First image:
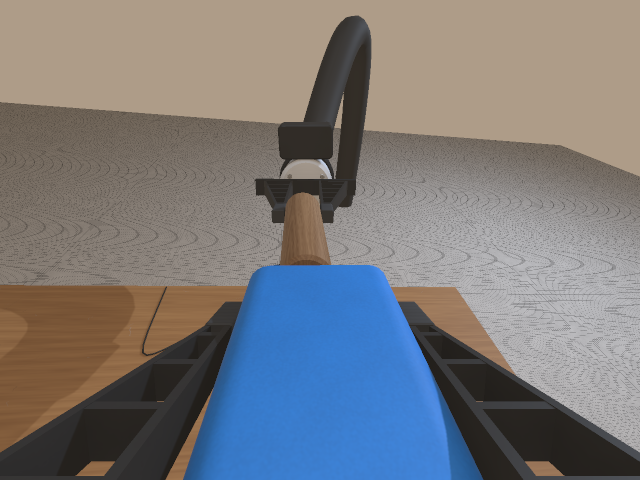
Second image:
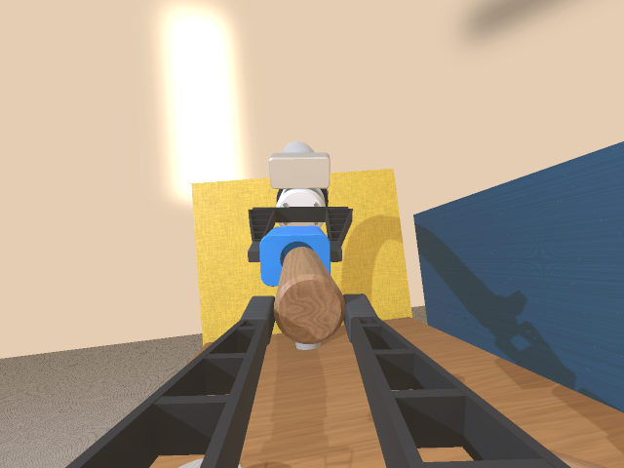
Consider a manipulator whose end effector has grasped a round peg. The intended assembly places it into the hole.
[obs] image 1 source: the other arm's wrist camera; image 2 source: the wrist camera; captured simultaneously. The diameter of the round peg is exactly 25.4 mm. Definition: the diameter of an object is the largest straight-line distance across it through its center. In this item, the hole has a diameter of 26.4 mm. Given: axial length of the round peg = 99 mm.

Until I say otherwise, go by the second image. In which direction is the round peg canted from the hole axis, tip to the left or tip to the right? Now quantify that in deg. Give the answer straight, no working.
1.4° left
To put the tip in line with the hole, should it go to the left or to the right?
left
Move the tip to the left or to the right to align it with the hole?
left
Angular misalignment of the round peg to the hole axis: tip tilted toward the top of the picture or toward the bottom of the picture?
down
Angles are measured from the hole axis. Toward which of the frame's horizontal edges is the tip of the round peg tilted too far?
Toward the bottom edge
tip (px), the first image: (306, 280)
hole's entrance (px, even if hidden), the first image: (313, 305)
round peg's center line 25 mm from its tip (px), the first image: (304, 254)
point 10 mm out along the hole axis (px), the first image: (313, 291)
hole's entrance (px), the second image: (297, 258)
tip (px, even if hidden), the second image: (301, 265)
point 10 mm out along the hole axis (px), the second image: (297, 261)
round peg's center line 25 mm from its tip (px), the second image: (303, 271)
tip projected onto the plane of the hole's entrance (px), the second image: (301, 259)
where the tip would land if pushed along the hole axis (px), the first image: (306, 306)
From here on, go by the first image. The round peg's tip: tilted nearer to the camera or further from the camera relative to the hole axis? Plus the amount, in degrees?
2.7° further
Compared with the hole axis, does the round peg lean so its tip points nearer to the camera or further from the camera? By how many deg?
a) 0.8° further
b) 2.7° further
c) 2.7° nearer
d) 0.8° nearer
b
